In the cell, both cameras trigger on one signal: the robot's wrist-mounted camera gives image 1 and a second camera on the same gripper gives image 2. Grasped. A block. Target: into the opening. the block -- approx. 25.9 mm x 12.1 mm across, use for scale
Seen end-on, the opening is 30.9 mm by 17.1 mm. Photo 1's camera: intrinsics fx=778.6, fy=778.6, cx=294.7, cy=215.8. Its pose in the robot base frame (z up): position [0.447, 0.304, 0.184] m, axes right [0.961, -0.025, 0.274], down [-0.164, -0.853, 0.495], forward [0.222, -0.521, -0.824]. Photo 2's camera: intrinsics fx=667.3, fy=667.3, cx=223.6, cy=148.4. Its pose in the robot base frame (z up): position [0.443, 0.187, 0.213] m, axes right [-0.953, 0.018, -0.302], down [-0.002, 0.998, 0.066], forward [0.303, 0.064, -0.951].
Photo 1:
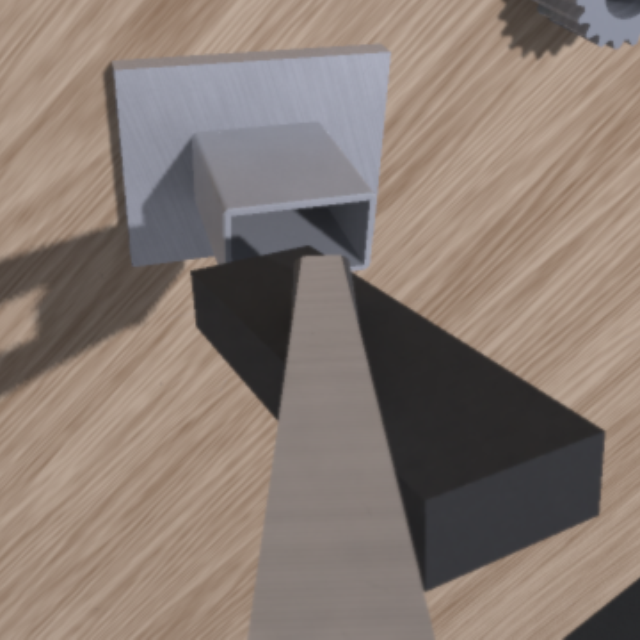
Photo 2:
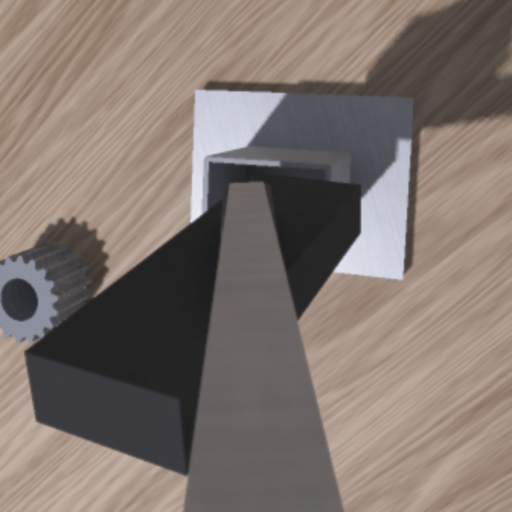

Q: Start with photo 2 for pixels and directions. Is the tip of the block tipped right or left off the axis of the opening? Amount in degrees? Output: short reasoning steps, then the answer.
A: Tip at [307, 202]
50 mm back along its center line: [205, 305]
If it were straight, that would be at [251, 244]
The difference has a component of 50.1 px left
At about 5.65 px/mm, that's 50.1 / 5.65 = 8.9 mm
Its tail end leans asin(8.9 / 50) = 10° that way, so its tip points right
Answer: Right, 10 deg

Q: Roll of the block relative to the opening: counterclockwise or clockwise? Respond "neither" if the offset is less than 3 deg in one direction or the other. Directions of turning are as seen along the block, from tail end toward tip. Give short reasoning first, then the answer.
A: Across its tip, its midline runs from [257, 195] to [361, 209]
Matched to the opening, that would run from [257, 195] to [361, 209]
So it's rolled about 0°
Answer: neither

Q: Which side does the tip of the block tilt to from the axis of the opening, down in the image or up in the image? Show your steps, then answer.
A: Tip at [307, 202]
50 mm back along its center line: [205, 305]
If it were straight, that would be at [251, 244]
The difference has a component of 67.6 px down in the image
At about 5.81 px/mm, that's 67.6 / 5.81 = 11.6 mm
Its tail end leans asin(11.6 / 50) = 13° that way, so its tip points up in the image
Answer: Up

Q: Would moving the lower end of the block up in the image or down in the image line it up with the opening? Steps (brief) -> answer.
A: Tip at [307, 202], opening at [264, 198]
Gap along the axis ≈ 10.9 mm
Pushed straight in, it lands at [315, 195]
Its miss has a component of 4.7 px up in the image
Scale that way ≈ 3.89 px/mm
Offset = 4.7 / 3.89 = 1.2 mm
Answer: Down

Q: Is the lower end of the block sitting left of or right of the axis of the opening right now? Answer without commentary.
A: Right
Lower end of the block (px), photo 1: [253, 284]
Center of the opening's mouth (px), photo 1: [300, 241]
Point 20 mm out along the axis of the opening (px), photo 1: [329, 294]
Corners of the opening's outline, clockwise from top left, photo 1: [230, 216], [370, 200], [364, 265], [231, 283]
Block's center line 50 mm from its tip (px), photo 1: [383, 394]
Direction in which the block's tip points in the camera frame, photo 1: [-0.43, -0.25, 0.87]
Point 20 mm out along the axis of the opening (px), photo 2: [242, 210]
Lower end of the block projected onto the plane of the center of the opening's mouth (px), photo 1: [241, 256]

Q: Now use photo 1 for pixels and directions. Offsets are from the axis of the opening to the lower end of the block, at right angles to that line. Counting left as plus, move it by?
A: -12.9 mm
